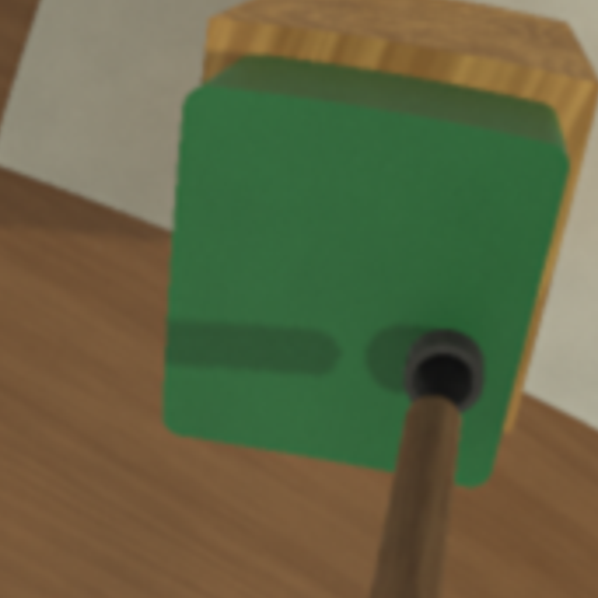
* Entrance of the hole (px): (443, 381)
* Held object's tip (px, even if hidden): (433, 417)
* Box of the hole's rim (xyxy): [412, 353, 474, 408]
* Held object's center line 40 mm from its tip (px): (406, 591)
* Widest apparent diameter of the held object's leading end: 41 px
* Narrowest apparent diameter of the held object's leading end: 35 px
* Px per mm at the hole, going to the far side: 6.0
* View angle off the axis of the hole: 26°
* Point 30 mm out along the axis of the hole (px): (430, 486)
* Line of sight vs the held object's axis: 29°
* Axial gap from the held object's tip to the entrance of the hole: 11.1 mm
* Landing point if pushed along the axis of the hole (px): (438, 382)
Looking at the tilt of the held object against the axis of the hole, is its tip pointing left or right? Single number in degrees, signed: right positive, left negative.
1
